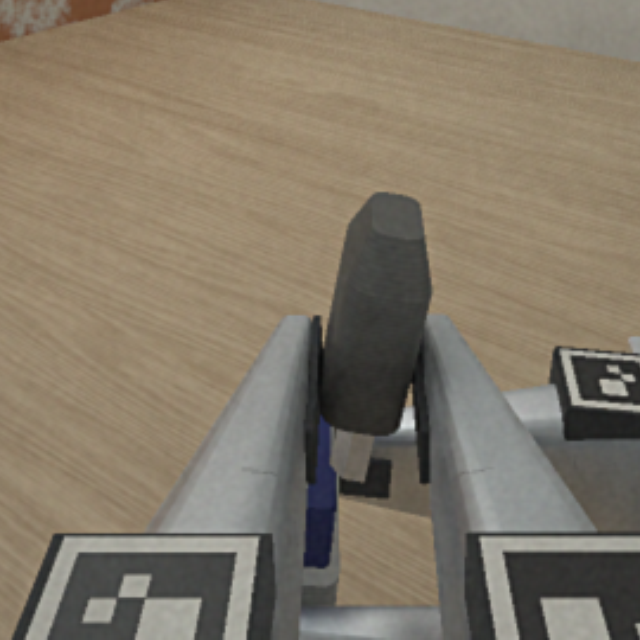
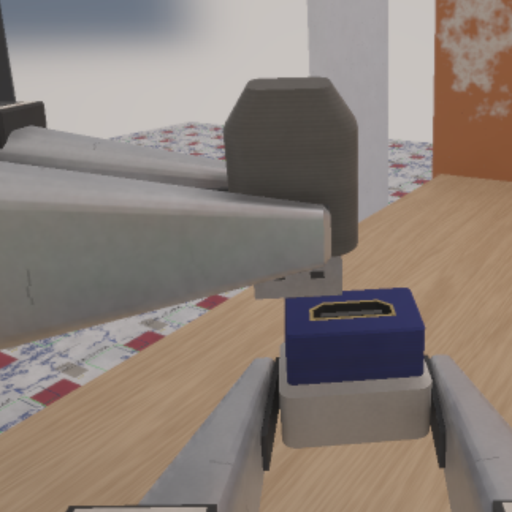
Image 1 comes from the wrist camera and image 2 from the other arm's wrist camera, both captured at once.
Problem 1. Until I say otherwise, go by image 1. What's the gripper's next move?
Swing the held plug's rear end 5° to the left, pivoting on its leading end. Move the held plug 8.5 mm to the left and 9.0 mm further from the camera. Then push it straight in.
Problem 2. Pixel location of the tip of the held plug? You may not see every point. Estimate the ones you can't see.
(346, 442)
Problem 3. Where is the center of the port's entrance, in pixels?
(286, 443)
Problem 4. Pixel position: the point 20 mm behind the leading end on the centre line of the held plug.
(374, 316)
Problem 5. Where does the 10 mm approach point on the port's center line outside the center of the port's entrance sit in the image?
(291, 387)
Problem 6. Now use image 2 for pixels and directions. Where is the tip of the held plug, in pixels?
(298, 290)
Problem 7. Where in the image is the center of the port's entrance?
(351, 309)
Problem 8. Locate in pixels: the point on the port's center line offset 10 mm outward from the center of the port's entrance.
(351, 260)
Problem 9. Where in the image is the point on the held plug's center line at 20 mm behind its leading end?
(293, 178)
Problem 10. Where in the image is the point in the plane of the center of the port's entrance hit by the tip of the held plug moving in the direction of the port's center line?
(301, 337)
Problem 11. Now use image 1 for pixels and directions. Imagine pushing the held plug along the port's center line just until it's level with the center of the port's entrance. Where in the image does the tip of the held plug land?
(340, 496)
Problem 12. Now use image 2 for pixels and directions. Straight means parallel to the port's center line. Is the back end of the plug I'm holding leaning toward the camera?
Yes.
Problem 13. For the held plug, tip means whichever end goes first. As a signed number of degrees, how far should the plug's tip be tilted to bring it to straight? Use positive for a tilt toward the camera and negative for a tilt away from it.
+5°
